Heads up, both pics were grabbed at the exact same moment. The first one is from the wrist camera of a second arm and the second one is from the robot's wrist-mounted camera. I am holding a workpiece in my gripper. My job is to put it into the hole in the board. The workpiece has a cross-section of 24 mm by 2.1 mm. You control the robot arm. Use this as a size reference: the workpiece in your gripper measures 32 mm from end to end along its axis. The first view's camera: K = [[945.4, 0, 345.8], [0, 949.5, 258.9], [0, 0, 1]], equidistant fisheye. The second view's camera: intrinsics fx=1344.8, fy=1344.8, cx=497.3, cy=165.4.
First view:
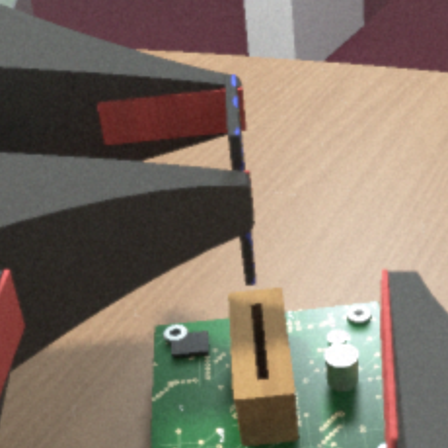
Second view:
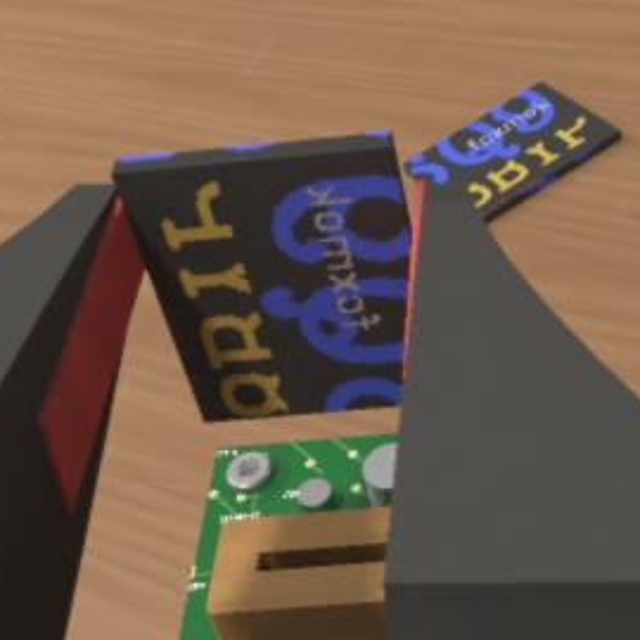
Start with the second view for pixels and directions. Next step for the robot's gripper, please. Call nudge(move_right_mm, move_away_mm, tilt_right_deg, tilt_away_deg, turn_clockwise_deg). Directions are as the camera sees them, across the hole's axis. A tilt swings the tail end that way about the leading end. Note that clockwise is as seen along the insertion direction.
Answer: nudge(-0.1, 0.1, 0, 0, 0)
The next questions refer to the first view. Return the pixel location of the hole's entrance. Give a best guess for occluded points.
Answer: (259, 339)
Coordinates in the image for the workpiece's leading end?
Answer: (248, 248)
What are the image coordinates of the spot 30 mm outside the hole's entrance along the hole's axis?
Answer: (245, 222)
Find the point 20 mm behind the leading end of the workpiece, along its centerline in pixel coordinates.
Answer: (238, 160)
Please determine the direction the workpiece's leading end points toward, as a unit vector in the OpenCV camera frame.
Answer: [0.03, 0.80, 0.60]
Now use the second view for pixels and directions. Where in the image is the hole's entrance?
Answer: (366, 553)
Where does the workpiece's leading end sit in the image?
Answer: (324, 406)
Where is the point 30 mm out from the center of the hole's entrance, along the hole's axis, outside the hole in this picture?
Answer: (311, 364)
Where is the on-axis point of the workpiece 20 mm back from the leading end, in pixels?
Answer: (281, 256)
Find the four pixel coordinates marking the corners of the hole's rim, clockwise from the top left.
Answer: (258, 552), (476, 535), (476, 554), (255, 571)
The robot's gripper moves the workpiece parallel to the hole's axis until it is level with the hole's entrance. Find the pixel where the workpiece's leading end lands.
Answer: (367, 554)
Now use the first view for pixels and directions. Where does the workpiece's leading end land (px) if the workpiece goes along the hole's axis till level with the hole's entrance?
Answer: (259, 340)
